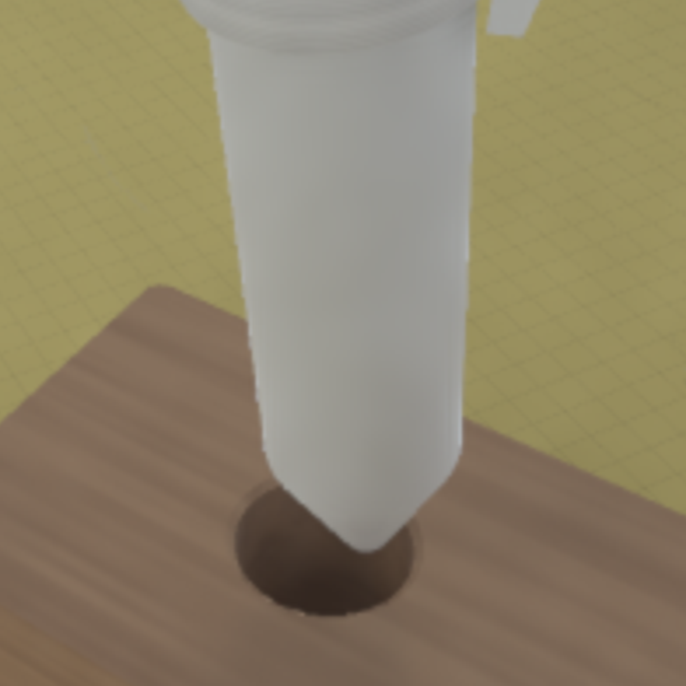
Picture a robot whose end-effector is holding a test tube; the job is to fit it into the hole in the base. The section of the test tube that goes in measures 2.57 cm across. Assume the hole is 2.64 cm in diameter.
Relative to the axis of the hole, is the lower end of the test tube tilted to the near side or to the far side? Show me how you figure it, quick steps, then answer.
Lower end at [366, 532]
50 mm back along its center line: [354, 301]
If it were straight, that would be at [405, 266]
The difference has a component of 35.1 px to the near side
At about 5.37 px/mm, that's 35.1 / 5.37 = 6.5 mm
Its top leans asin(6.5 / 50) = 7° that way, so its lower end points to the far side
Answer: far side
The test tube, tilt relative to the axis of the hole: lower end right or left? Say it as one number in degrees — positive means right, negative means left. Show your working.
Lower end at [366, 532]
50 mm back along its center line: [354, 301]
If it were straight, that would be at [405, 266]
The difference has a component of 46.0 px left
At about 8.54 px/mm, that's 46.0 / 8.54 = 5.4 mm
Its top leans asin(5.4 / 50) = 6° that way, so its lower end points right
Answer: 6
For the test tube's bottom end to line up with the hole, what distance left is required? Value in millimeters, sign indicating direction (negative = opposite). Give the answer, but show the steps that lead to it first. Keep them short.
Lower end at [366, 532], hole at [324, 539]
Gap along the axis ≈ 3.4 mm
Pushed straight in, it lands at [364, 547]
Its miss has a component of 40.7 px right
Scale that way ≈ 6.95 px/mm
Offset = 40.7 / 6.95 = 5.9 mm
Answer: 5.9
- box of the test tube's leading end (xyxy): [343, 514, 388, 551]
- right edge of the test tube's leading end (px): [388, 534]
